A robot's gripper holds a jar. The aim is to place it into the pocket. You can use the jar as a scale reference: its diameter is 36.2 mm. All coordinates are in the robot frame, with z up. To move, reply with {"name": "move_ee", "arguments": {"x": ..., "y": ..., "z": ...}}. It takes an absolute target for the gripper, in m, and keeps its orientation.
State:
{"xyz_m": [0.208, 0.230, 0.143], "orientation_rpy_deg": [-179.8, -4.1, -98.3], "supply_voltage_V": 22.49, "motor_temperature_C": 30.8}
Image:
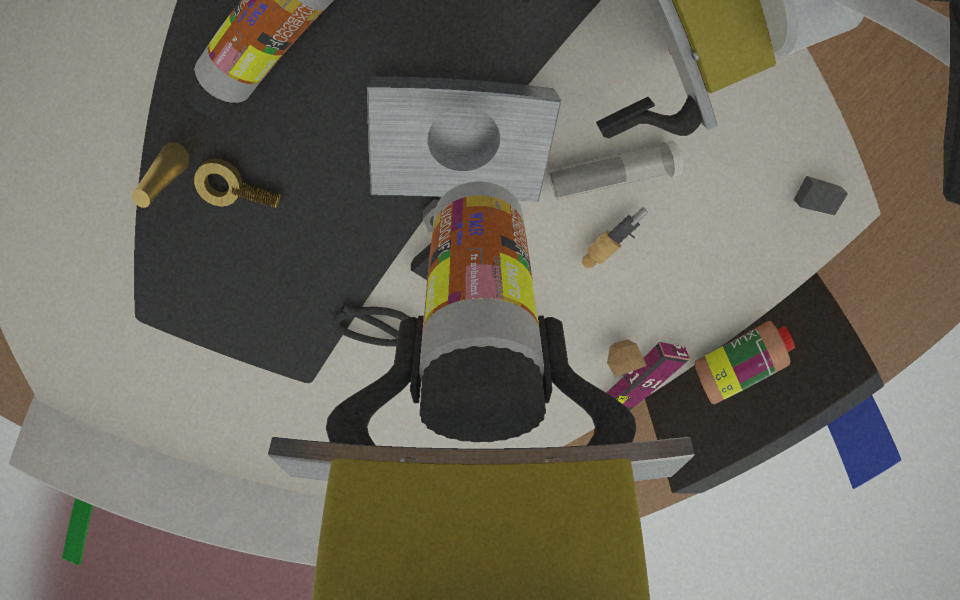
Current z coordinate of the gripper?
0.143 m

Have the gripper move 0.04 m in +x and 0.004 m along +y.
{"name": "move_ee", "arguments": {"x": 0.248, "y": 0.234, "z": 0.143}}

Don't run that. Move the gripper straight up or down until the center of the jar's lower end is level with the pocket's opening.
{"name": "move_ee", "arguments": {"x": 0.208, "y": 0.230, "z": 0.075}}

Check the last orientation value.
[-179.8, -4.1, -98.3]
